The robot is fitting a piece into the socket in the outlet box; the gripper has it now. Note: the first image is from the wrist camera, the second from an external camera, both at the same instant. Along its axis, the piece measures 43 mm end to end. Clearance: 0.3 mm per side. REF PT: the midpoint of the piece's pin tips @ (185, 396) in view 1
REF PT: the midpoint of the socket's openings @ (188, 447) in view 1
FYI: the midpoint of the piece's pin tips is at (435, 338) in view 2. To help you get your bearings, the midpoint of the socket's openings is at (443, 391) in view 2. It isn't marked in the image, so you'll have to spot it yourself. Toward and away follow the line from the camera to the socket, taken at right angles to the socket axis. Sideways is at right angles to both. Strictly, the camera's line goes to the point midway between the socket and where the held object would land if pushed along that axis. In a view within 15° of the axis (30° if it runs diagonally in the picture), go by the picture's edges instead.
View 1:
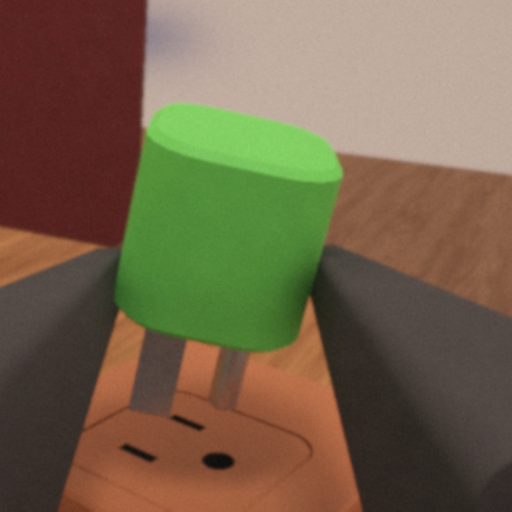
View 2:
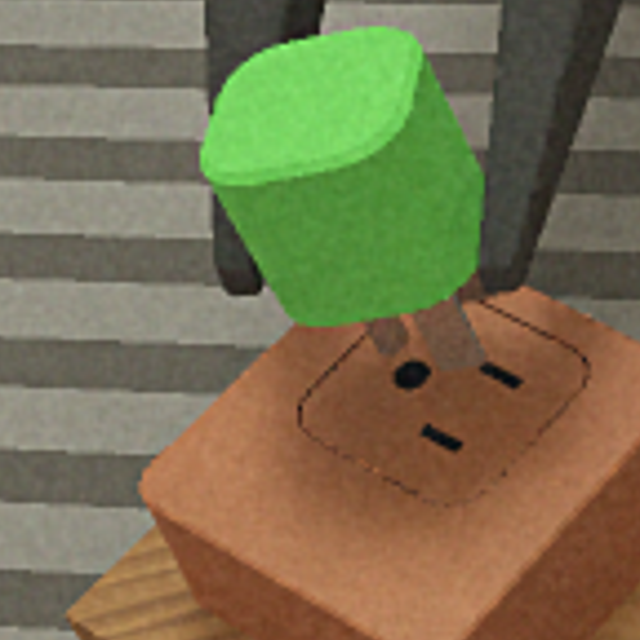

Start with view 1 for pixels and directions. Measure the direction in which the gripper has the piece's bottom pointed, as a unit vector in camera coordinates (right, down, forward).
[-0.22, 0.94, 0.26]

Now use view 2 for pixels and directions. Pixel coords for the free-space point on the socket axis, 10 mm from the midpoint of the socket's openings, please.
(426, 345)

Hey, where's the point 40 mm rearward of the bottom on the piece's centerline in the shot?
(318, 118)

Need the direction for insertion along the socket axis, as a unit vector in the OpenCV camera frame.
[0.10, 0.65, 0.75]

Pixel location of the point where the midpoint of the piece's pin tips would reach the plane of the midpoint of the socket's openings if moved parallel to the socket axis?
(451, 382)

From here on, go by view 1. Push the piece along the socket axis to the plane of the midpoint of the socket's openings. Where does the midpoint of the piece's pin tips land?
(181, 452)

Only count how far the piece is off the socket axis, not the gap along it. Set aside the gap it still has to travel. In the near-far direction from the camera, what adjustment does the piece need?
Move it farther from the camera.

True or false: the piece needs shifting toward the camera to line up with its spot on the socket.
False

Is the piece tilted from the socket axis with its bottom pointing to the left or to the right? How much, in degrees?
Left, 9.0°

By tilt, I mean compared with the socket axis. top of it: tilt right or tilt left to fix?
left

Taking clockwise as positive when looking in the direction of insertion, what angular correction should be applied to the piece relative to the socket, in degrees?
34.6°

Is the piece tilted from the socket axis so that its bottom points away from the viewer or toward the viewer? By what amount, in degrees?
Away, 5.4°

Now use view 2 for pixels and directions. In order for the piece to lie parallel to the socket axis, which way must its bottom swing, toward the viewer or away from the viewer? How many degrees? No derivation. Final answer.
Away, 8.1°

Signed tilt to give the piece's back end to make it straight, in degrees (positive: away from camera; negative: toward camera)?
-8.1°
